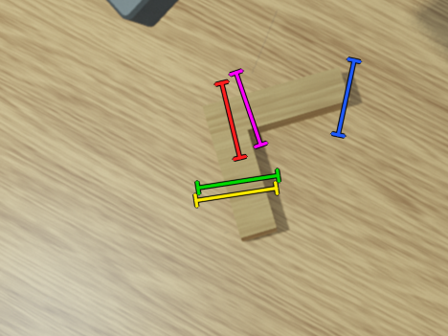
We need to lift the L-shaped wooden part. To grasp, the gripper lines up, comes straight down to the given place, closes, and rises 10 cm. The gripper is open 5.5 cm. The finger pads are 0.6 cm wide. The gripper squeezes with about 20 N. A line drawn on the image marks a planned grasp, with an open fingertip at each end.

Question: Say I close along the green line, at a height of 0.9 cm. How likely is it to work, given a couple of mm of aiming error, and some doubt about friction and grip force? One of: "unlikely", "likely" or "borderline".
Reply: likely
